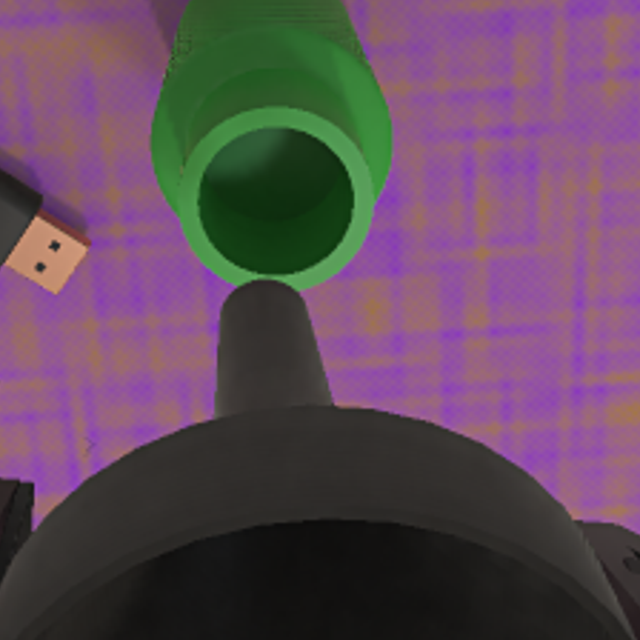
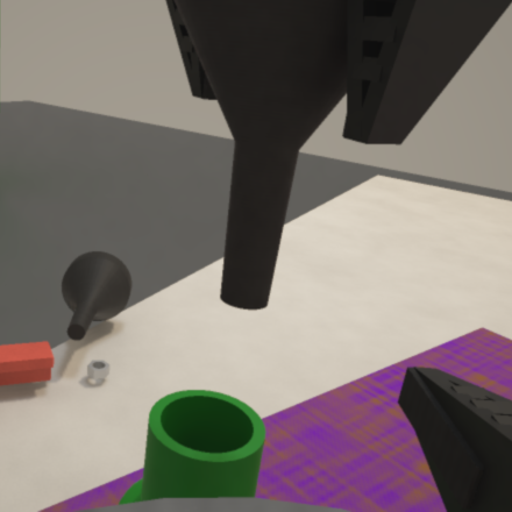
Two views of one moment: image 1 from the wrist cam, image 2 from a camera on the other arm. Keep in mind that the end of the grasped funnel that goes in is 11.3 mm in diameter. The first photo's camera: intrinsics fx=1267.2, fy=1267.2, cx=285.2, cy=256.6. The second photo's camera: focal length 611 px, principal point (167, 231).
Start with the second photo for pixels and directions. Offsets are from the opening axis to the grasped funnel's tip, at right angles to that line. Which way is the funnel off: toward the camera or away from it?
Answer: Away from the camera, 1.0 mm.
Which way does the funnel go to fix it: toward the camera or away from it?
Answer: Toward the camera, 1.0 mm.
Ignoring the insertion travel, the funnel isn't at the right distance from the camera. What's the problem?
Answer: It's too far from the camera.
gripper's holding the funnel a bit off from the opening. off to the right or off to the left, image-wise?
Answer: to the right
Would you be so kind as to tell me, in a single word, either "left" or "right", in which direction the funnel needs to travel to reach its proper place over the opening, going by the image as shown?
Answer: left
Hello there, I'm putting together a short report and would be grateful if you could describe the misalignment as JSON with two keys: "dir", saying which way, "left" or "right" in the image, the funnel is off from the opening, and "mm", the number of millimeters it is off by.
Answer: {"dir": "right", "mm": 3.8}
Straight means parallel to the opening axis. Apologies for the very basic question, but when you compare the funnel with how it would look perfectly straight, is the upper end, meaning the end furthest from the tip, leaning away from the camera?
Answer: Yes
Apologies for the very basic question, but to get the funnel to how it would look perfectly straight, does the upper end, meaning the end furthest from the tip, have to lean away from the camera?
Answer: No
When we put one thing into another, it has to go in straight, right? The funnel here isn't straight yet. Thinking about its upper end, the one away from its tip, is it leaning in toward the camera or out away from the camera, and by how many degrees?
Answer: Out away from the camera, 3 degrees.
